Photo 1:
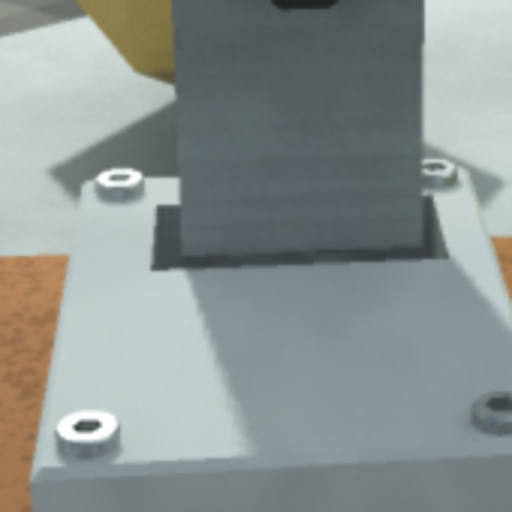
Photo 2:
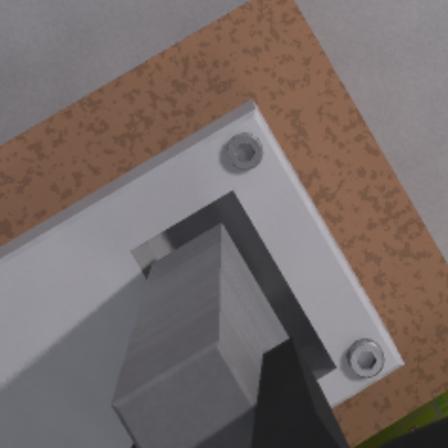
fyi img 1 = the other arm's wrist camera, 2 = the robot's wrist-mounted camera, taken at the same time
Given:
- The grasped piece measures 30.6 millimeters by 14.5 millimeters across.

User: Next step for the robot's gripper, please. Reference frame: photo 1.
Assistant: It's lined up and straight, so slide it straight in.
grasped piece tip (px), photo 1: [301, 233]
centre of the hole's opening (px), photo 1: [298, 231]
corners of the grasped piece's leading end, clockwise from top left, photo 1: [188, 217], [408, 209], [417, 249], [187, 258]
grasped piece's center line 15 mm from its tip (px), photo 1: [299, 126]
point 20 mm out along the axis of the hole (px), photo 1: [295, 87]
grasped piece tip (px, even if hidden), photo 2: [229, 314]
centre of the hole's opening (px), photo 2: [233, 309]
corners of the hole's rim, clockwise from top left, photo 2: [129, 251], [232, 189], [337, 368], [234, 429]
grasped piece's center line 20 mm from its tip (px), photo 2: [230, 358]
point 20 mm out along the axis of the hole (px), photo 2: [235, 353]
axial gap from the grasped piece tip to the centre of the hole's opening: 0.2 mm
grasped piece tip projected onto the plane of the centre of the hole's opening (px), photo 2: [229, 314]
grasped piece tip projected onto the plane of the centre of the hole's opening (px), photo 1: [301, 234]
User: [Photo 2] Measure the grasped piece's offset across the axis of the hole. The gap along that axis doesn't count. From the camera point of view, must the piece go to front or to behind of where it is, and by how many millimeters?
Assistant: To front, 0.8 mm
